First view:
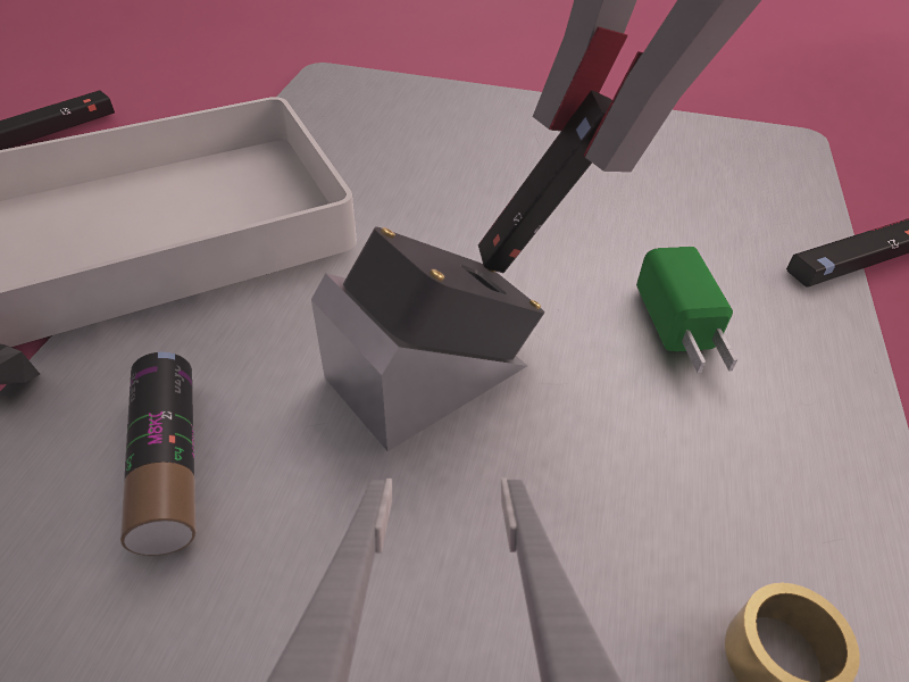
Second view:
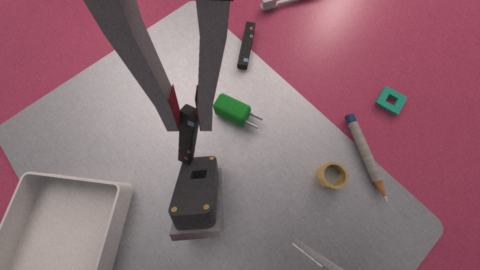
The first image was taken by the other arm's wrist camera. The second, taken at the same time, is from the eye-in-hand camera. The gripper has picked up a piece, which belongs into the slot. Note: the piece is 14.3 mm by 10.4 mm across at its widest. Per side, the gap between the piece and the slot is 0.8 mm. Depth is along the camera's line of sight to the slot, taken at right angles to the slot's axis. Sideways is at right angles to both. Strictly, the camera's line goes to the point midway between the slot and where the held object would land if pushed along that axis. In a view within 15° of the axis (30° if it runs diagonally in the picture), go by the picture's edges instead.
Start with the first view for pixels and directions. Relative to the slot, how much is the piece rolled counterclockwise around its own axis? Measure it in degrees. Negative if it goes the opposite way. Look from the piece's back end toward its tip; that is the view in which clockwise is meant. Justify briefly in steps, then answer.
Across its tip, its midline runs from (480, 255) to (501, 261)
Matched to the slot, that would run from (481, 259) to (499, 258)
So it's rolled about 21° clockwise
Answer: -21

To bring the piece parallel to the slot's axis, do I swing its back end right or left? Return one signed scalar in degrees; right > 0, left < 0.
-5

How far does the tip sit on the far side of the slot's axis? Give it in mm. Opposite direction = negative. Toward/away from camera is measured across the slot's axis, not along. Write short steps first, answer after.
The first view: tip at (491, 258), slot at (483, 279)
The second view: tip at (185, 159), slot at (198, 173)
Let g be the gap along the axis, d the offset away from the first view's camera, and s the offset to the right in the first view
s ≈ -1.9 mm
In the first view it looks 8.7 mm out along the axis: 0.98 g + 0.18 d = 8.7
In the second view it looks 18.7 mm out along the axis: 0.73 g + 0.65 d + 0.21 s = 18.7
Solving: g = 4.4 mm, d = 24.5 mm
Answer: 24.5

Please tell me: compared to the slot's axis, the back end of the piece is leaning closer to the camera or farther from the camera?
closer

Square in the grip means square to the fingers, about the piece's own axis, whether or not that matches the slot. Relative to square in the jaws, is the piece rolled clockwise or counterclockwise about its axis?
clockwise
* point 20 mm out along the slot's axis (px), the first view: (512, 233)
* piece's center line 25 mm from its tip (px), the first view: (524, 214)
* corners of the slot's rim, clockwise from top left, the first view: (461, 265), (479, 271), (505, 293), (488, 288)
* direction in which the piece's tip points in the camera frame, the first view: [-0.48, 0.59, 0.65]
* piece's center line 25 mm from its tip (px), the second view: (187, 146)
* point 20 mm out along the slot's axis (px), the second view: (194, 158)
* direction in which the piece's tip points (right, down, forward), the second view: [-0.26, 0.61, 0.75]
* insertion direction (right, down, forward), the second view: [0.06, 0.83, 0.56]
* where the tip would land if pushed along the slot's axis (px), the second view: (186, 162)
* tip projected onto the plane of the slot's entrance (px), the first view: (485, 267)

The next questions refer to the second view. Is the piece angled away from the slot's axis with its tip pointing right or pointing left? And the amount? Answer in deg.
11 degrees left

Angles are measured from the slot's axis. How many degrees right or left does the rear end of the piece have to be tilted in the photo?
11° left.
